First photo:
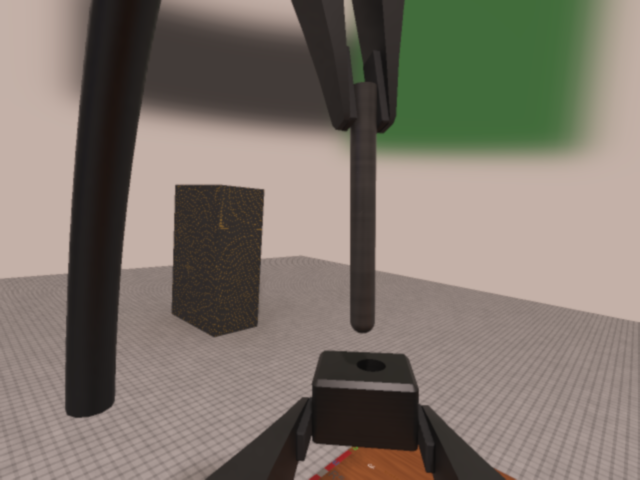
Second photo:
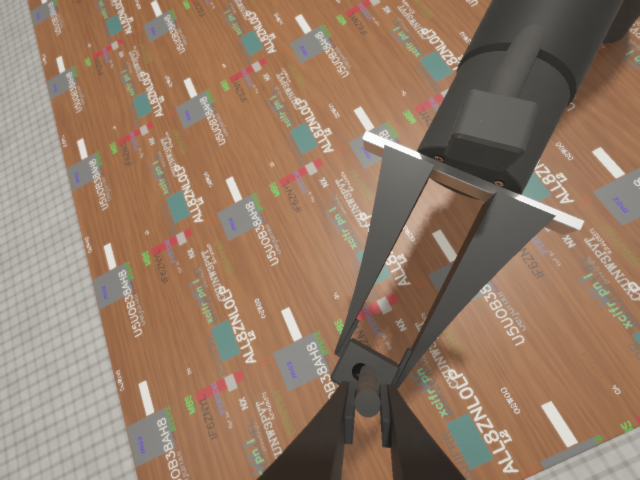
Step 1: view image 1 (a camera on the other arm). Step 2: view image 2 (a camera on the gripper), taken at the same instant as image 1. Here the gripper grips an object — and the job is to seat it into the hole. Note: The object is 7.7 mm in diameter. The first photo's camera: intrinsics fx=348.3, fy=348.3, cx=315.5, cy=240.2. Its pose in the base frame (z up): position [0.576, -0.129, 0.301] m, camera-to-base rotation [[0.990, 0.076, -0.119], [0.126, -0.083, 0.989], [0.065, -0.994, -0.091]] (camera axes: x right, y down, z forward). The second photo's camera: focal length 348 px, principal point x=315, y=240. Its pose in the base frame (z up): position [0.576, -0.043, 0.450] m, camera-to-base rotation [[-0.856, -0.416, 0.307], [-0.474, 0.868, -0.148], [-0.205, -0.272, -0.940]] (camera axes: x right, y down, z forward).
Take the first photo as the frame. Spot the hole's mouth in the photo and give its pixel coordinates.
x=371, y=365
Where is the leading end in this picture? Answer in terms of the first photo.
x=362, y=332
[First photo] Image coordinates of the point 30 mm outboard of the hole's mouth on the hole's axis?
x=371, y=271
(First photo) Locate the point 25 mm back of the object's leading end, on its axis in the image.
x=362, y=252
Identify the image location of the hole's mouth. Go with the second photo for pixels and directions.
x=360, y=372
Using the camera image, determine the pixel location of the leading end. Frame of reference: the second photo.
x=367, y=372
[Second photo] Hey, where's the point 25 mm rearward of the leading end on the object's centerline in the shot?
x=367, y=379
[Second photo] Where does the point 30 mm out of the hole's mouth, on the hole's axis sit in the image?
x=359, y=380
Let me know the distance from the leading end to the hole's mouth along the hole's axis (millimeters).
11.5
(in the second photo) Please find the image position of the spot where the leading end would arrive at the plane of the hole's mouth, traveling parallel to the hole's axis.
x=367, y=369
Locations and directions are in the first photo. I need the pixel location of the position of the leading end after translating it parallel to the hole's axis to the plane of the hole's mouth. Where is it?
x=362, y=368
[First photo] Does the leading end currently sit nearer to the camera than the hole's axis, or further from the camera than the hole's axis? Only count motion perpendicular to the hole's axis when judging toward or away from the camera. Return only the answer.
nearer
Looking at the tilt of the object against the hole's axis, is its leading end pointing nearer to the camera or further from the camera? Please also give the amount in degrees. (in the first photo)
0°
